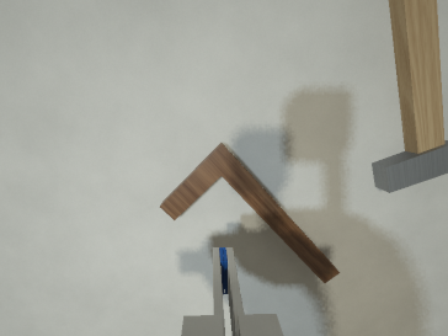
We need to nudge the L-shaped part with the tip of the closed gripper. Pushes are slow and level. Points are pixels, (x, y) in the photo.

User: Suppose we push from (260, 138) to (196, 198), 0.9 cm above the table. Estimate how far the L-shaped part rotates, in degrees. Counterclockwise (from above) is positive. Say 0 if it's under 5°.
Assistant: 31
